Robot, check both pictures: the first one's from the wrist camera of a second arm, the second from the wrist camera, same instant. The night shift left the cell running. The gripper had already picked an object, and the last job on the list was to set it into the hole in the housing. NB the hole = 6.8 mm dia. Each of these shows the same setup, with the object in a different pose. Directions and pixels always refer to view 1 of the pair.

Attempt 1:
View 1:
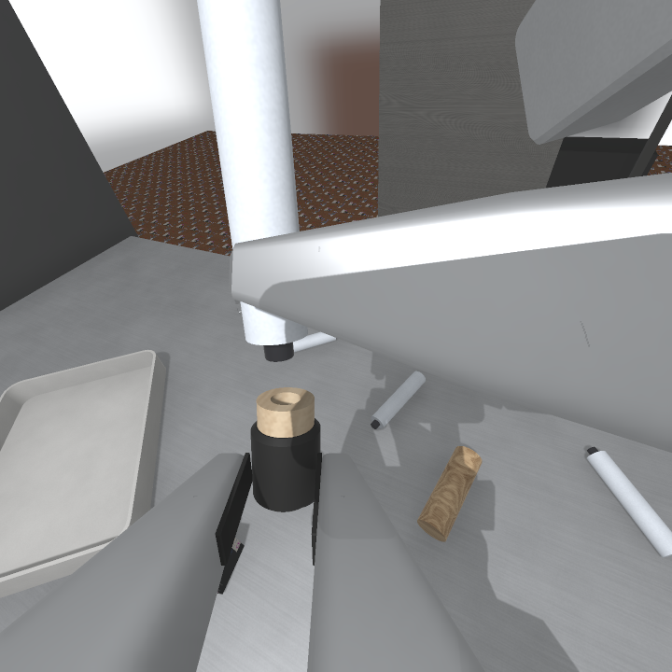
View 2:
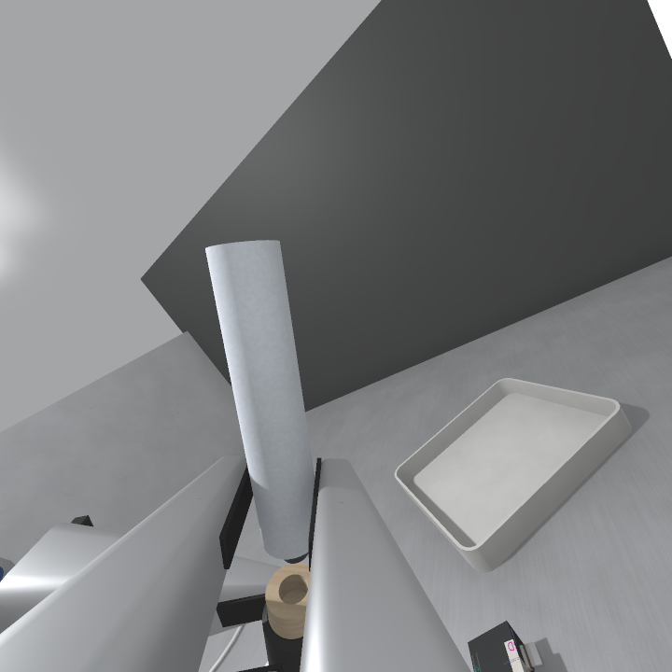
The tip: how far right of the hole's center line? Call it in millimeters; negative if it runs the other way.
-1.2

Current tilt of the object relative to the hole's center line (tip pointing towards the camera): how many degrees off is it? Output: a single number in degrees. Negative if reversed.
-3.0
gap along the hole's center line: 9.3 mm

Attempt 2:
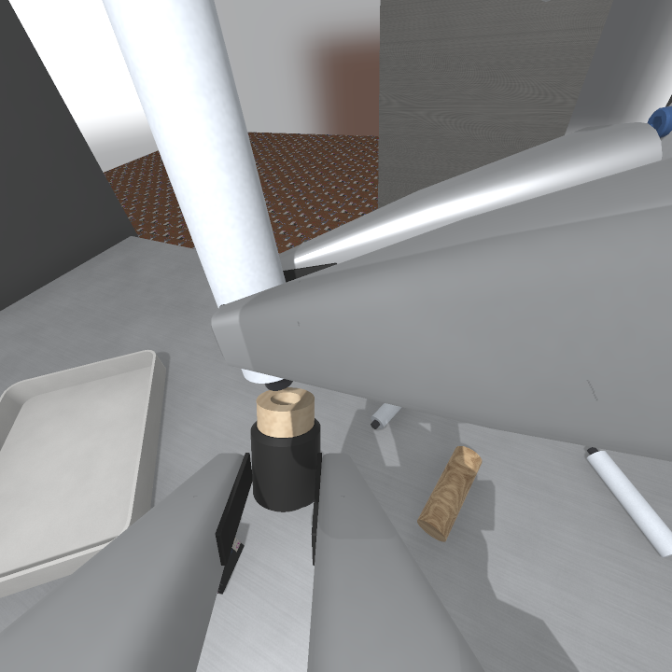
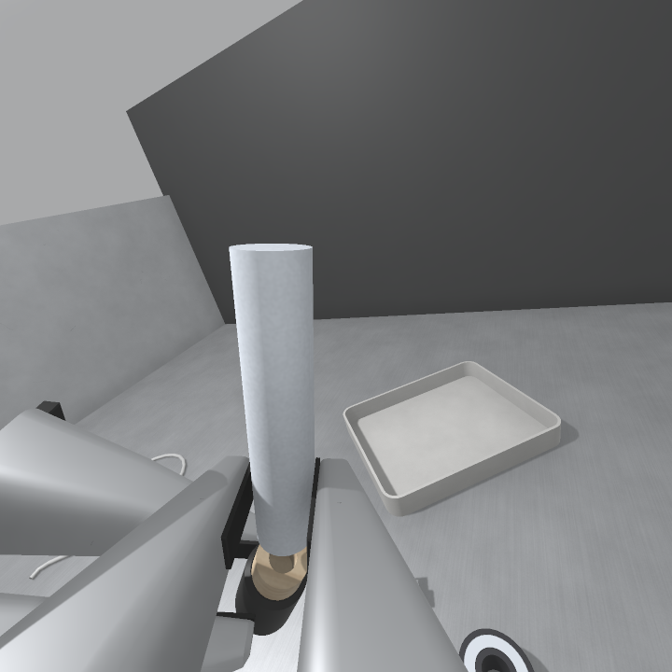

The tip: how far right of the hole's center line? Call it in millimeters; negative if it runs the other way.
-1.2

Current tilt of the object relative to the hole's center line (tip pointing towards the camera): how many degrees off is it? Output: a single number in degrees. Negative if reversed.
-14.3
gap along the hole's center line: 3.9 mm

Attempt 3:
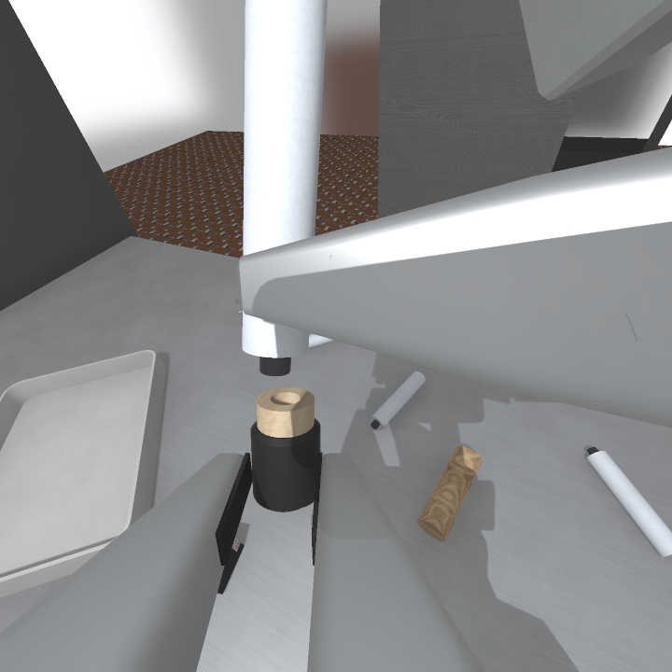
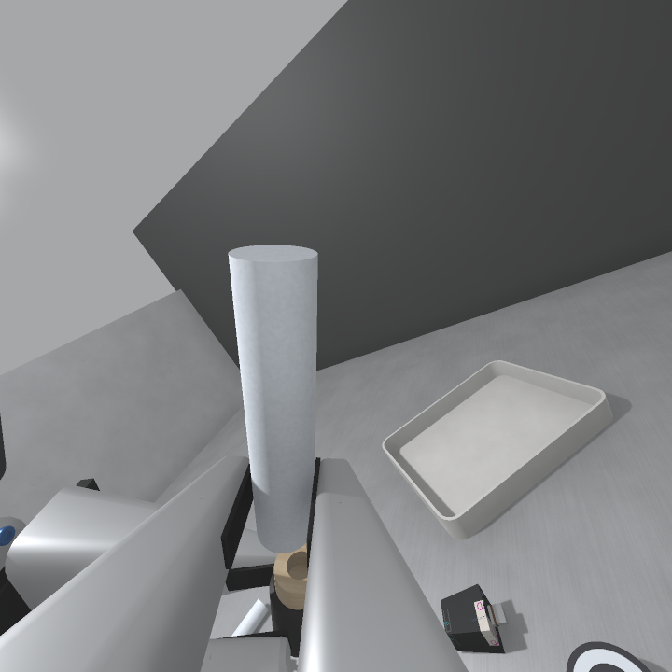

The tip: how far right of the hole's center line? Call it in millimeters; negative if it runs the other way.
-2.2

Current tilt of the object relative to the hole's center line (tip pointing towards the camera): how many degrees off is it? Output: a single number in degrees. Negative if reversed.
0.1
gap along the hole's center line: 7.5 mm
